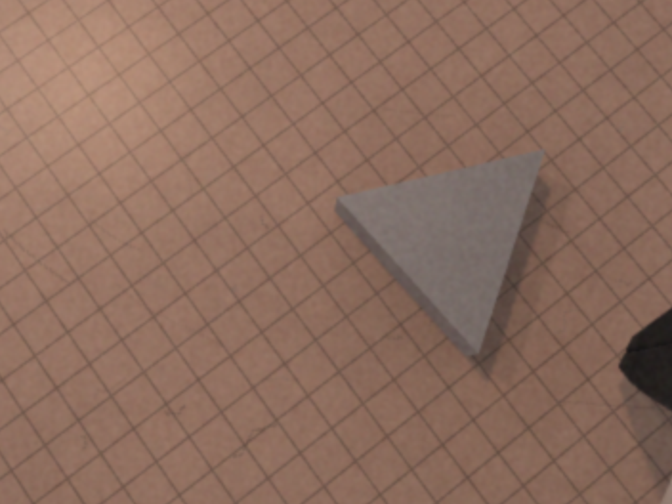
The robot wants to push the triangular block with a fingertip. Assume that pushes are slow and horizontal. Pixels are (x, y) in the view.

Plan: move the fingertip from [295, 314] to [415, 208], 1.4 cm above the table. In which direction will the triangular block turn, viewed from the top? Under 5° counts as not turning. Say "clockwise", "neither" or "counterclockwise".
clockwise
